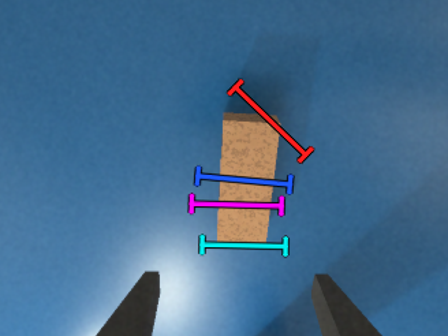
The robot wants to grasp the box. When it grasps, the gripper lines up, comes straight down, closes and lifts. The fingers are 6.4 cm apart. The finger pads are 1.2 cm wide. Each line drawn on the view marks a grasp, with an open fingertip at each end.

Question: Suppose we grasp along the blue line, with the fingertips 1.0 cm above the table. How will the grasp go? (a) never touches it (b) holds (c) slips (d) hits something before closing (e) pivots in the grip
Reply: b
